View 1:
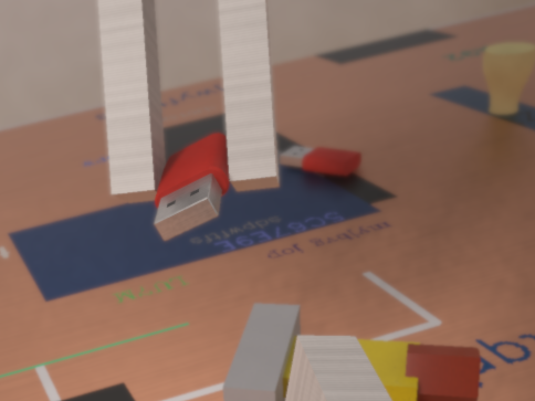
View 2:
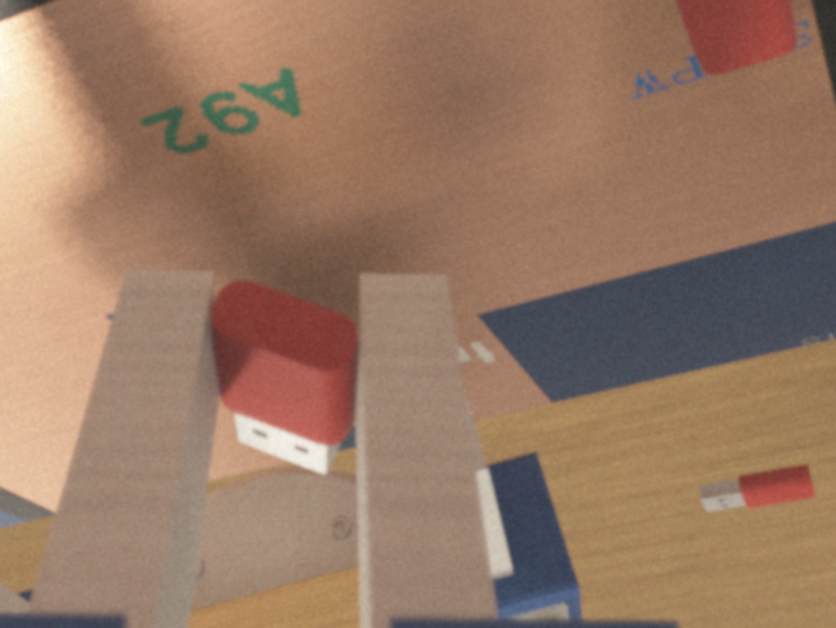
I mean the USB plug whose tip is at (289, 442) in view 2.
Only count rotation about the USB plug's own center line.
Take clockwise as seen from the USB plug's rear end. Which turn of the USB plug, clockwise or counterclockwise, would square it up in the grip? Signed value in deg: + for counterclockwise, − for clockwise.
+21
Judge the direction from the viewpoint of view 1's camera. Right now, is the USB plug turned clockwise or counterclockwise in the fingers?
counterclockwise
